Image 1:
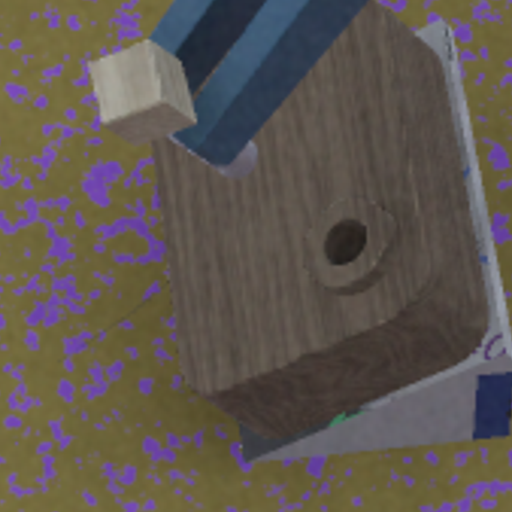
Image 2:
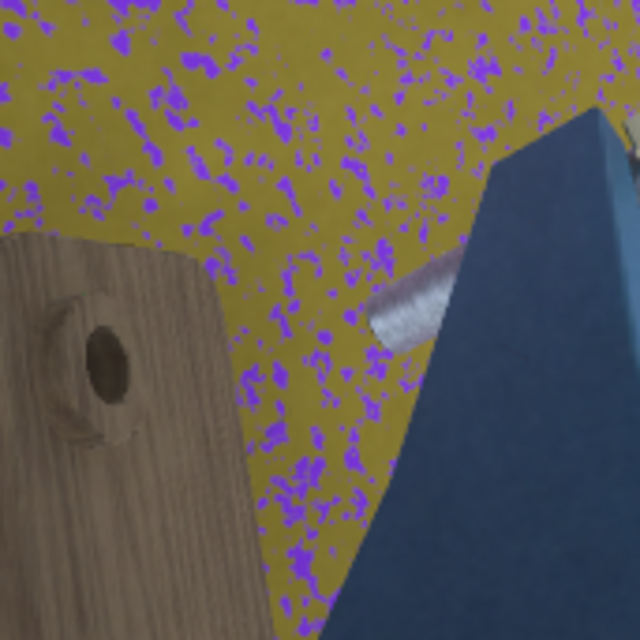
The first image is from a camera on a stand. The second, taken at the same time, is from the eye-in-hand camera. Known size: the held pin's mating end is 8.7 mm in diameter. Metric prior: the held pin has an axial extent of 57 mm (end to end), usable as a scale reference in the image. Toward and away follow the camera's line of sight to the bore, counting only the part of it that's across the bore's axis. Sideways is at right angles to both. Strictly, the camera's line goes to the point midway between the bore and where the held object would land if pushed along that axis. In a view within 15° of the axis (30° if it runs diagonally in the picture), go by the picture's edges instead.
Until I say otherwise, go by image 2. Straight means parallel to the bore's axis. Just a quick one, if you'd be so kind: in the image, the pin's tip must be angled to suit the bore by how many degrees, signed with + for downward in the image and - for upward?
-16.1°
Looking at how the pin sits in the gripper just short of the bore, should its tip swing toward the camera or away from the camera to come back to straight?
Its tip should swing 7.7° toward the camera.
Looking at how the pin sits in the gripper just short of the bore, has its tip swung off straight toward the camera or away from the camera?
Its tip has swung 7.7° away from the camera.
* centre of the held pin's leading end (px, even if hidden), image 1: (238, 158)
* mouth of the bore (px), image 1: (344, 241)
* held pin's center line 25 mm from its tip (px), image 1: (191, 126)
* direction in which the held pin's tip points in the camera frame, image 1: [0.43, 0.27, 0.86]
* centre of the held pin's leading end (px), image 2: (383, 326)
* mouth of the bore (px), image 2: (110, 365)
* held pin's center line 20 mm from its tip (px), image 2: (512, 255)
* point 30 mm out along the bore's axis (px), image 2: (322, 323)
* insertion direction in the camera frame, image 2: [-0.97, 0.19, 0.14]
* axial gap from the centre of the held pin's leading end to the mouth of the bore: 37.6 mm
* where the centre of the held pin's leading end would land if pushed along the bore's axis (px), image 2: (117, 379)
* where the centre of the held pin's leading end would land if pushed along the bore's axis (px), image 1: (338, 235)
